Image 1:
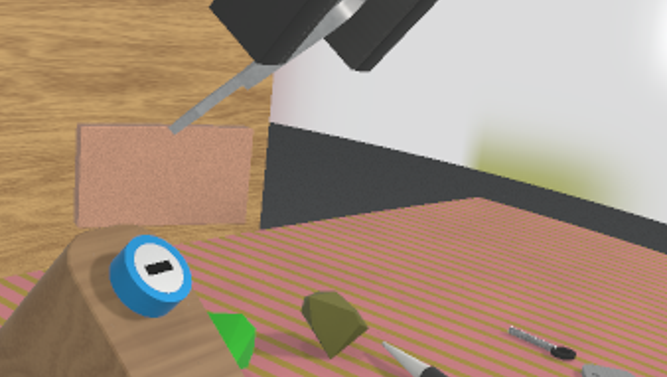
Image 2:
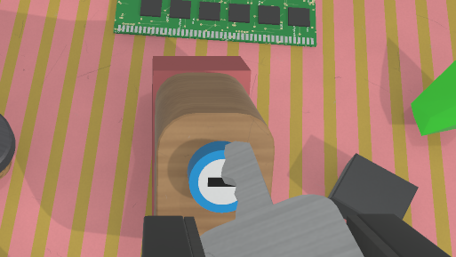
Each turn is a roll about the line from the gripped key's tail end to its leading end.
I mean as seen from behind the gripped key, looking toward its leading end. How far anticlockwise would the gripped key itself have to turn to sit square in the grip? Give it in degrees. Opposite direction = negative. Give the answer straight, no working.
-26.0
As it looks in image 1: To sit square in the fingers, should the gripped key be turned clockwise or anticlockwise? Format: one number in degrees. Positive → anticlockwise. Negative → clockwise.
-26.0
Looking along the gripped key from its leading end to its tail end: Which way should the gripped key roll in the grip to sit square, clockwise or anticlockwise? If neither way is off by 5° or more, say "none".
anticlockwise
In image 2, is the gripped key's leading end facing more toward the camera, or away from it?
away
